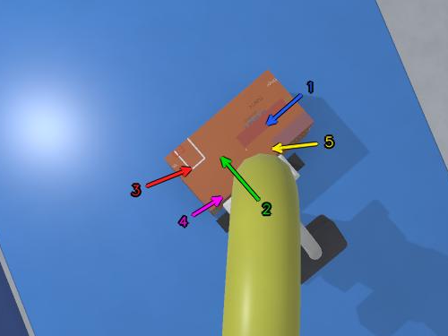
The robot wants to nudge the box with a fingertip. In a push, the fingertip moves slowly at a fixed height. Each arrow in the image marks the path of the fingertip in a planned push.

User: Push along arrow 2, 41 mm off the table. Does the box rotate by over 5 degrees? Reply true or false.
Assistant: true
